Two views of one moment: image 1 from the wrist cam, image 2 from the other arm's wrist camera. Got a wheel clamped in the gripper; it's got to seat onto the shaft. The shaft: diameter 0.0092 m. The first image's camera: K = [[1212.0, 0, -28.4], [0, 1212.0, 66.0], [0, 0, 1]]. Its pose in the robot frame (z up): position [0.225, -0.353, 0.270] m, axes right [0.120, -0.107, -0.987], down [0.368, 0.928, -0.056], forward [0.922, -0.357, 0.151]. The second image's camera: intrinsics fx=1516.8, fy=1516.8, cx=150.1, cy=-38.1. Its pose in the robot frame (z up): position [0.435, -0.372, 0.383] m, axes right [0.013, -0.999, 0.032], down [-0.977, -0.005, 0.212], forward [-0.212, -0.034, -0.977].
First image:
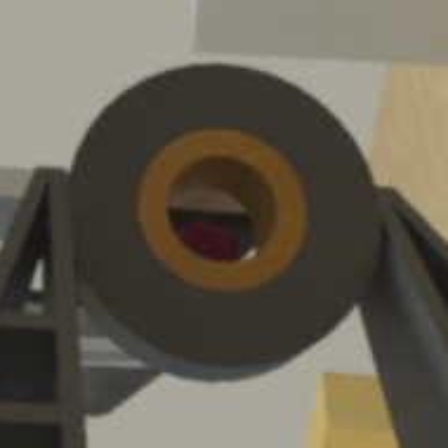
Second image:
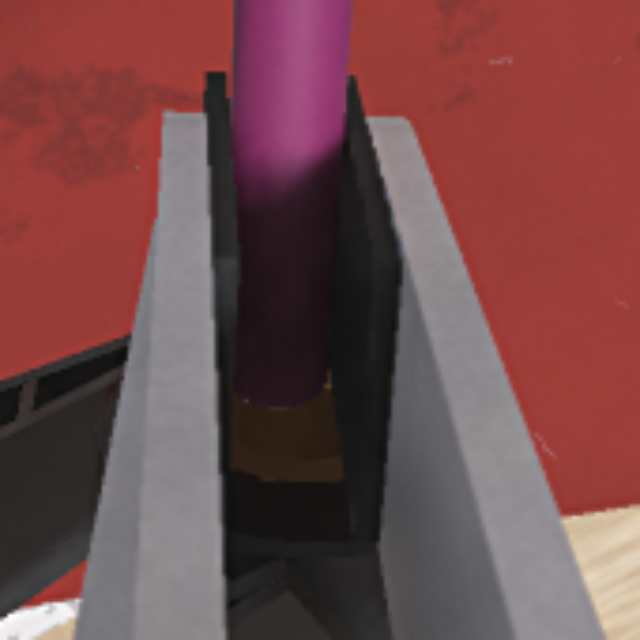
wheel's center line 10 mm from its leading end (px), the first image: [217, 215]
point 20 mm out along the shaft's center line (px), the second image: [263, 565]
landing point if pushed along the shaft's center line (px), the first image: [199, 243]
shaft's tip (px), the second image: [273, 379]
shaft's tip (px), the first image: [205, 258]
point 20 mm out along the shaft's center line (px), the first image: [242, 219]
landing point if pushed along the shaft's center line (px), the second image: [295, 384]
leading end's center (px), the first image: [205, 236]
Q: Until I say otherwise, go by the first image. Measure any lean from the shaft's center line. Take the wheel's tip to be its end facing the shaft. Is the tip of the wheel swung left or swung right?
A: It's swung right.
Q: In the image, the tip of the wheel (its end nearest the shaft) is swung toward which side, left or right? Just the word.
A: right
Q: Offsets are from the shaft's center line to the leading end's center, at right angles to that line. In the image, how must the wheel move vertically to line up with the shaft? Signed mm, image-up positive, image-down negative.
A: -1.9 mm
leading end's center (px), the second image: [293, 419]
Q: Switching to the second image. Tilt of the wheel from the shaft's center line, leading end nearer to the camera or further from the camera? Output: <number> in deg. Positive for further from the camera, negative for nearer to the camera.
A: 3
